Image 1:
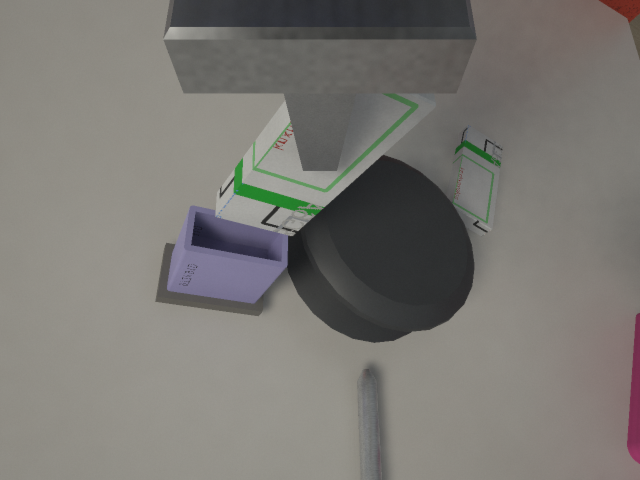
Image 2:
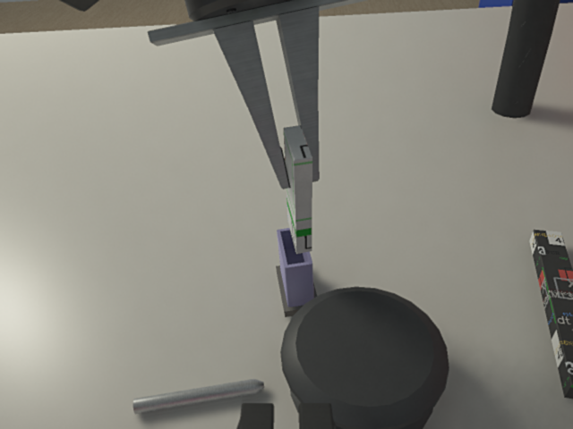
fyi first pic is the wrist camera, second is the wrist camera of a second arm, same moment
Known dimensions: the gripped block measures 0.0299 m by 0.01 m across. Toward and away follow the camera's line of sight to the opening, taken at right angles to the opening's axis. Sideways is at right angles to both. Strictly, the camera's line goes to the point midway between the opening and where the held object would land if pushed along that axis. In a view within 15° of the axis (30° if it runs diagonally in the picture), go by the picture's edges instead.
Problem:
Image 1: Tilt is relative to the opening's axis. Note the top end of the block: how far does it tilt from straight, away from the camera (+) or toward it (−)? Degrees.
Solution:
3.4°
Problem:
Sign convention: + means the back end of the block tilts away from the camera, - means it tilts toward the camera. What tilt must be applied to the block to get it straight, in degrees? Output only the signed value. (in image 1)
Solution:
-3.4
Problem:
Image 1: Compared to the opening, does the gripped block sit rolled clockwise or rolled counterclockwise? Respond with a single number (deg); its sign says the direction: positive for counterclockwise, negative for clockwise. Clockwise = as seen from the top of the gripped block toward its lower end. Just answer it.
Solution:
1.8
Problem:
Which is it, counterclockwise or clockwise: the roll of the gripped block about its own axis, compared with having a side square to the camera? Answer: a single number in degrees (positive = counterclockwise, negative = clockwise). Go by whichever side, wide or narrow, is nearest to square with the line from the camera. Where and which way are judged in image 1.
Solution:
33.6
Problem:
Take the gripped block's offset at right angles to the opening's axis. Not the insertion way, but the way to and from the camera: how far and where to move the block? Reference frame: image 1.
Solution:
4.6 mm closer to the camera
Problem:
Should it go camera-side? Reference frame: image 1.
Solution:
Yes.
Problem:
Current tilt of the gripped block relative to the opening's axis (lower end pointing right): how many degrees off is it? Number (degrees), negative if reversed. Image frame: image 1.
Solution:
-6.8
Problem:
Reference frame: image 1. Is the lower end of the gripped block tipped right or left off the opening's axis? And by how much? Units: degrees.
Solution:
Left, 6.8 degrees
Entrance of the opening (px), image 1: (239, 237)
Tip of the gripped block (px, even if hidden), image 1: (254, 215)
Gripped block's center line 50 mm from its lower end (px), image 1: (328, 135)
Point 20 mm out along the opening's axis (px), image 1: (255, 210)
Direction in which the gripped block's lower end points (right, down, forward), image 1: [-0.52, 0.42, 0.74]
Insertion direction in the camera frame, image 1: [-0.40, 0.45, 0.80]
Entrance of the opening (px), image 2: (293, 245)
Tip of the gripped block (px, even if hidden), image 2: (299, 235)
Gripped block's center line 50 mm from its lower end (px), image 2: (298, 180)
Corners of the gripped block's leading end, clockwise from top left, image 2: (288, 221), (301, 219), (310, 251), (297, 253)
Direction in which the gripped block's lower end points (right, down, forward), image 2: [0.04, 0.69, 0.73]
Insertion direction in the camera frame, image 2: [0.06, 0.77, 0.63]
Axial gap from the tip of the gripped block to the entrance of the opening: 10.7 mm
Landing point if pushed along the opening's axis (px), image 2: (300, 247)
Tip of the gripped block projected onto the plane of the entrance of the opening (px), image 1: (246, 229)
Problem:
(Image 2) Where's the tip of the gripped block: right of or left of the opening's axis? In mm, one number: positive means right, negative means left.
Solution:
4.2
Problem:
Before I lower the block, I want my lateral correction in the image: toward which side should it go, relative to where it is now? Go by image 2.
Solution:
The left.
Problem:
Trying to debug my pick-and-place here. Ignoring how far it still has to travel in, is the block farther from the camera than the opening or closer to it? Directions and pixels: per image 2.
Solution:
Closer
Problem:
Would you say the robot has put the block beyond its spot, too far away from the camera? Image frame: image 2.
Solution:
No
